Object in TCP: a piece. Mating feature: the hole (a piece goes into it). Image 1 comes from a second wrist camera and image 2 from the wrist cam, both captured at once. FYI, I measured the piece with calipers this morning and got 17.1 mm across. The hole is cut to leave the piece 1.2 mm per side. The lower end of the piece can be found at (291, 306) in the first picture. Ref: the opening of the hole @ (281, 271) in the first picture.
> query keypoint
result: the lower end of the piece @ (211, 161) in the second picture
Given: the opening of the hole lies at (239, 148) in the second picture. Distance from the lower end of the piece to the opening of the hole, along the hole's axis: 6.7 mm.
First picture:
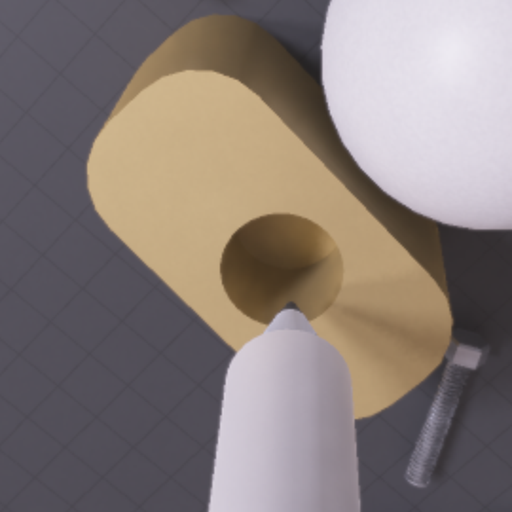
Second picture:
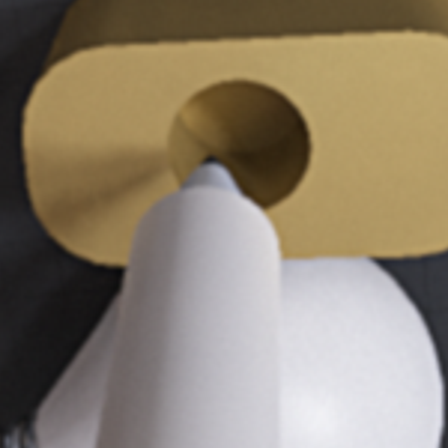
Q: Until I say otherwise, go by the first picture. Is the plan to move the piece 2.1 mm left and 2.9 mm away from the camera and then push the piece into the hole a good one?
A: Not yet. That move goes the wrong way. Move the piece 2.1 mm left and 2.9 mm towards the camera. Then guide it straight in.
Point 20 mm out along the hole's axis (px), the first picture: (274, 325)
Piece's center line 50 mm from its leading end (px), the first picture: (286, 473)
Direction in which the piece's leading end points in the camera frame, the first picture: [0.05, -0.37, 0.93]
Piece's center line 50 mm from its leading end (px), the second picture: (196, 355)
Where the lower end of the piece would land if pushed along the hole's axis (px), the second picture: (213, 143)
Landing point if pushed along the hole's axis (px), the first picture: (293, 289)
